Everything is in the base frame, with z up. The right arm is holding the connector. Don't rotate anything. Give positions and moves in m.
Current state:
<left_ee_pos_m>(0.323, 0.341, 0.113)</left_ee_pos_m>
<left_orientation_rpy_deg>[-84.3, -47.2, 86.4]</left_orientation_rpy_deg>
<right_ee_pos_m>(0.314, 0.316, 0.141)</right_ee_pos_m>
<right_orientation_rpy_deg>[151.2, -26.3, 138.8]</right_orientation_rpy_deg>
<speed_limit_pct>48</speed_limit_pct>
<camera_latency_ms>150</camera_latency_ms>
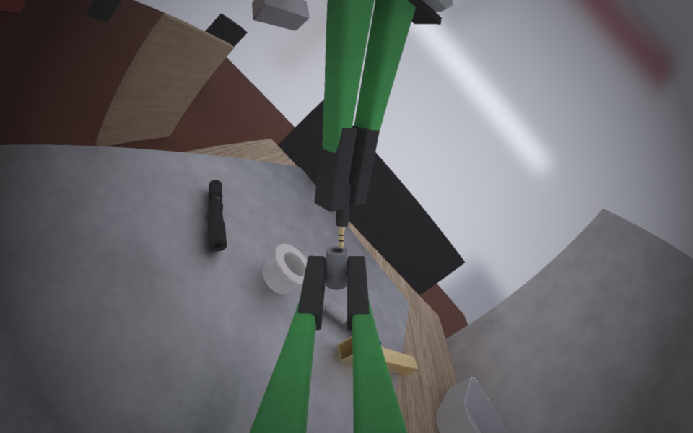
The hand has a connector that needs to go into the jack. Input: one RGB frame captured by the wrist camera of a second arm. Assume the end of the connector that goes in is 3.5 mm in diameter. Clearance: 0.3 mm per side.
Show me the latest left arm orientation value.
[-84.3, -47.2, 86.4]
